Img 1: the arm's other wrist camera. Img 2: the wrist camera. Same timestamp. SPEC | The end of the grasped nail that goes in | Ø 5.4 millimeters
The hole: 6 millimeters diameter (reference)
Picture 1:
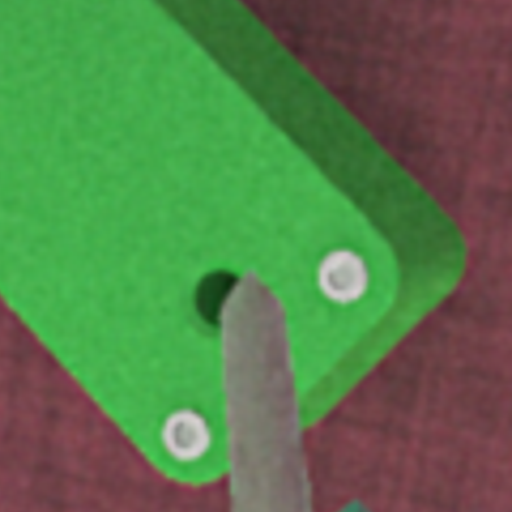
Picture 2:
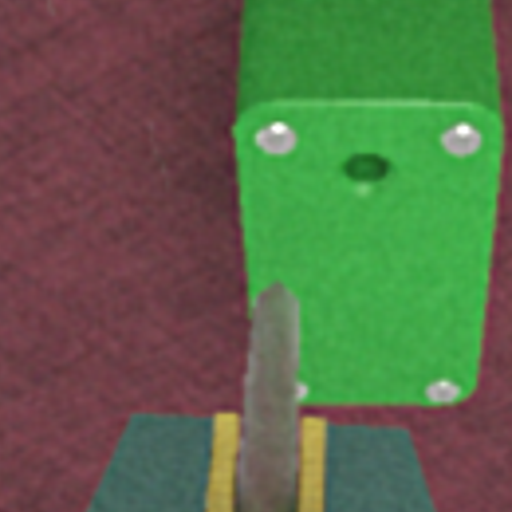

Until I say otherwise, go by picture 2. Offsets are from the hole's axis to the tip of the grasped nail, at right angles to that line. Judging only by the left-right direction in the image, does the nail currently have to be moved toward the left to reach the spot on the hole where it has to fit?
No
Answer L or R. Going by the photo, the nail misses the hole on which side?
L
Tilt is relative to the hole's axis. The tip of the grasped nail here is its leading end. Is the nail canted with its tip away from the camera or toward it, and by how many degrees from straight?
Tip away from the camera, 29°
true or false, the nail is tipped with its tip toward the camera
false
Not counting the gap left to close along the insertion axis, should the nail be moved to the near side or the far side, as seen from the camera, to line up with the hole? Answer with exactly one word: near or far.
far
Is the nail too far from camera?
No
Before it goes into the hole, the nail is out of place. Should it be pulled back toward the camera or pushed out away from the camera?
Pushed out
